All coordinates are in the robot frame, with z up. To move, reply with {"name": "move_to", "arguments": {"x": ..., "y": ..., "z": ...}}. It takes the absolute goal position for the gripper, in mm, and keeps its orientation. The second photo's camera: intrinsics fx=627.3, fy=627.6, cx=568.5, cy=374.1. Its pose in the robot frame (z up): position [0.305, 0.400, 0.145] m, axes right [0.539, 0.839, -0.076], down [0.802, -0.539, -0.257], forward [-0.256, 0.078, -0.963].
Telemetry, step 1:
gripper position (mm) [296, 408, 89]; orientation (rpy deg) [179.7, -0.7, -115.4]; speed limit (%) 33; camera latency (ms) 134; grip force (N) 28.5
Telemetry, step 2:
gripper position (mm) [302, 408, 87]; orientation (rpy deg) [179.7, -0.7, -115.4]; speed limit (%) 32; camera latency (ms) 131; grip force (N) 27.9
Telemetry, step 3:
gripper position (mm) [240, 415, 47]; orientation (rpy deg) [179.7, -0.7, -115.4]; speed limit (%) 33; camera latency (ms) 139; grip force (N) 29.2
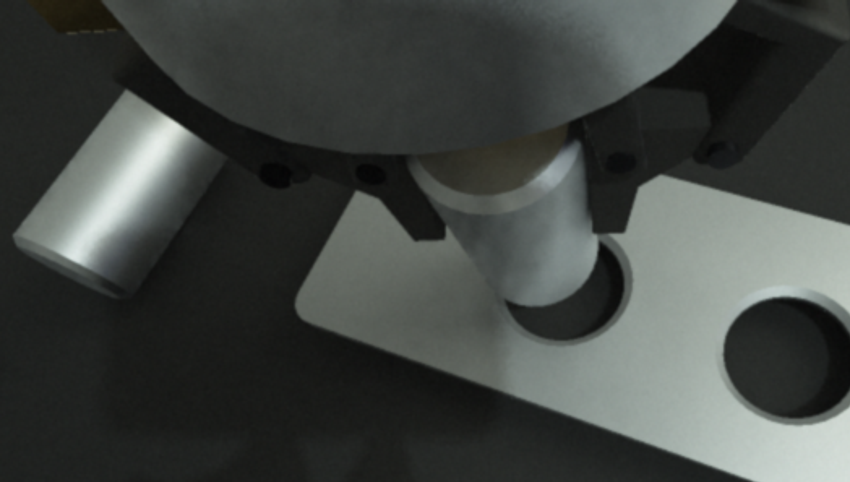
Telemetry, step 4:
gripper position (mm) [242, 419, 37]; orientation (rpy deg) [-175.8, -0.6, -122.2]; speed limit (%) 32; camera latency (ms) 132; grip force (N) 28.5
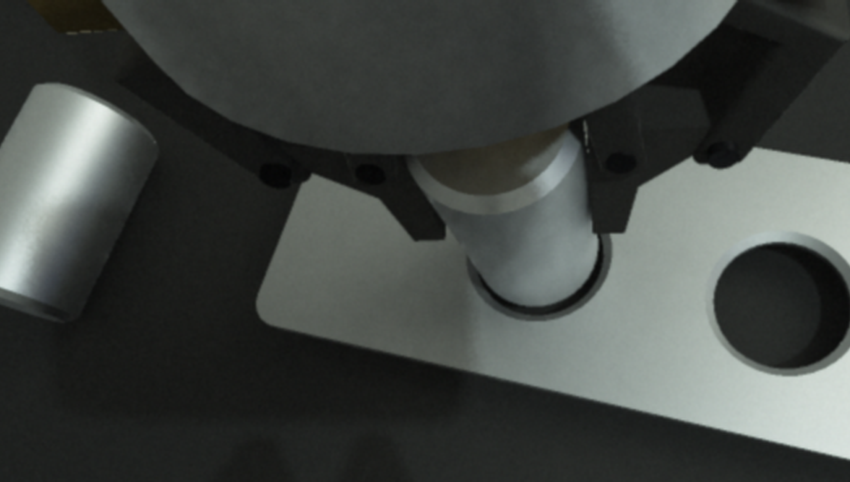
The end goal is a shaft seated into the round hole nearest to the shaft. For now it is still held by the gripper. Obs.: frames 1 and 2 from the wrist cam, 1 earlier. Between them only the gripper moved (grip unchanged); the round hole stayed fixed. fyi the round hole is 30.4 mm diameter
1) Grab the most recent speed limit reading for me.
32%

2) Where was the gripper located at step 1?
[296, 408, 89]

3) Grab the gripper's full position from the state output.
[242, 419, 37]

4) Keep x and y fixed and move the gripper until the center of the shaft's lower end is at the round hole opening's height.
{"name": "move_to", "arguments": {"x": 242, "y": 419, "z": 36}}
